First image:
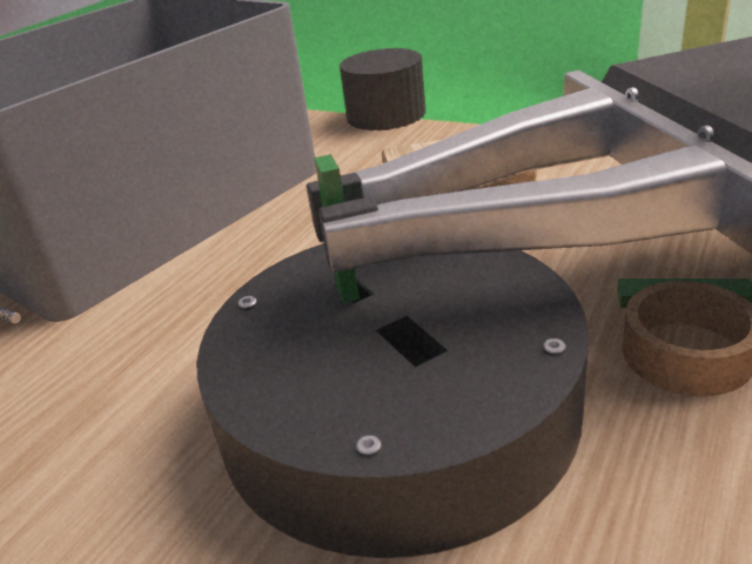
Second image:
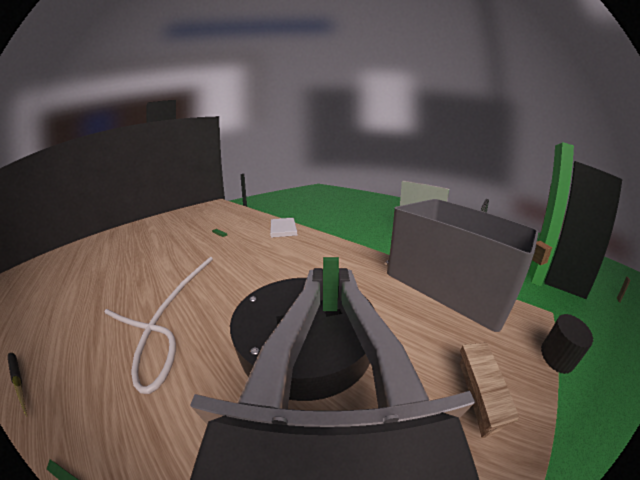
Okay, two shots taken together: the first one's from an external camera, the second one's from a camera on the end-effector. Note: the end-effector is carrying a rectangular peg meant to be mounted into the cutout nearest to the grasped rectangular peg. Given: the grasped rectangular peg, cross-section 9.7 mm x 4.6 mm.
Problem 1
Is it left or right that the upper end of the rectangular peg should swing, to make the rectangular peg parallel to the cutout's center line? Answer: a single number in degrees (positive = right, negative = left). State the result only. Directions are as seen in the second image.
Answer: 0

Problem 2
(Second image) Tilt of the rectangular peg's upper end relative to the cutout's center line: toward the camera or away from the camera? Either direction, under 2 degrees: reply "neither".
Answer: neither

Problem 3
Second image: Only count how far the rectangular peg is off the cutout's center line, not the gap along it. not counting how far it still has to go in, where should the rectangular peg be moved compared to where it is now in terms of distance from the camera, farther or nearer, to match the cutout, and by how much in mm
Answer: nearer, 2 mm

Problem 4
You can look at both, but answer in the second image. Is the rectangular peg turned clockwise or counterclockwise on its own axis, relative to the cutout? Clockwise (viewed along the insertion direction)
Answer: clockwise

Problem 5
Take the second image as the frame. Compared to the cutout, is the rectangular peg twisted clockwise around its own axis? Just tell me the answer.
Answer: yes

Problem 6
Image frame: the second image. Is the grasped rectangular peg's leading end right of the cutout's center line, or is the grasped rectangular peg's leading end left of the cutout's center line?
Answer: left

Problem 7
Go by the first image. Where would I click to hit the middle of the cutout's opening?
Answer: (353, 289)

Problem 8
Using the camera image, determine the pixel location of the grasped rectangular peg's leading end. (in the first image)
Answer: (347, 292)

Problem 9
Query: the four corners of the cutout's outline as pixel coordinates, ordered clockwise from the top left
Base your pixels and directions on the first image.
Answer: (335, 284), (352, 277), (372, 294), (354, 302)

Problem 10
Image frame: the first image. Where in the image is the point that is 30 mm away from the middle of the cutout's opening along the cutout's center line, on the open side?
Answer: (338, 195)

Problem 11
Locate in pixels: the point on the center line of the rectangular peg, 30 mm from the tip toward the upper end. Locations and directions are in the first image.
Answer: (332, 196)

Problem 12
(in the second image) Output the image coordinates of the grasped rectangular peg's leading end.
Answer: (330, 308)

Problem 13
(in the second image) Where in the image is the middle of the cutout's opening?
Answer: (333, 312)

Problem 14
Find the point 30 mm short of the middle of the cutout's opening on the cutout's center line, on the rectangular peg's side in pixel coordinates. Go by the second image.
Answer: (334, 275)

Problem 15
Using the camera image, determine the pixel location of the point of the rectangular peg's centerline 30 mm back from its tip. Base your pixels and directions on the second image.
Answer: (330, 272)

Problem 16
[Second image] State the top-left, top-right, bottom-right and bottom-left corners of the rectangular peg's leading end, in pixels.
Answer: (323, 306), (336, 306), (337, 310), (323, 310)

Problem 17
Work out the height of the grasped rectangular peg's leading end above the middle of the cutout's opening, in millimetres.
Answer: 1 mm

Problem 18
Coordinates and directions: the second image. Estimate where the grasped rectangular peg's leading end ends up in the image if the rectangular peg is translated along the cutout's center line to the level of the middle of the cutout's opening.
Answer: (330, 310)

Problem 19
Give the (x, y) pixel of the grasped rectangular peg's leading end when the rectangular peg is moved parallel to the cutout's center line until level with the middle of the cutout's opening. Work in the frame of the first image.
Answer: (348, 295)

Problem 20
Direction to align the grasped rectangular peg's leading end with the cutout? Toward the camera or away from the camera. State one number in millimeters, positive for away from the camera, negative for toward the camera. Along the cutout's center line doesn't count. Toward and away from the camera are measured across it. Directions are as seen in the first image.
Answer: 3
